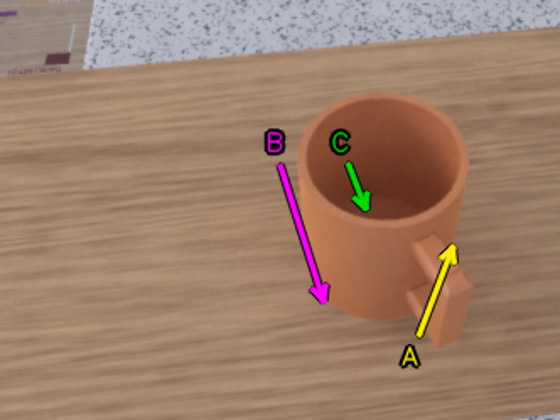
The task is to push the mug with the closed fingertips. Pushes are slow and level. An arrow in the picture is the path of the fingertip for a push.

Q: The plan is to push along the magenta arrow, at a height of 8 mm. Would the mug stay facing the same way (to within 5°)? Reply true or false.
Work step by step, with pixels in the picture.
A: The push goes from [280, 165] to [323, 300].
In the picture, it goes mostly down.
The center of mass is at [386, 226]. Projected to the push's height, it's at [384, 255].
The push's line passes left of the center of mass.
Pushing down, left of the center of mass, turns it counterclockwise.
Answer: false
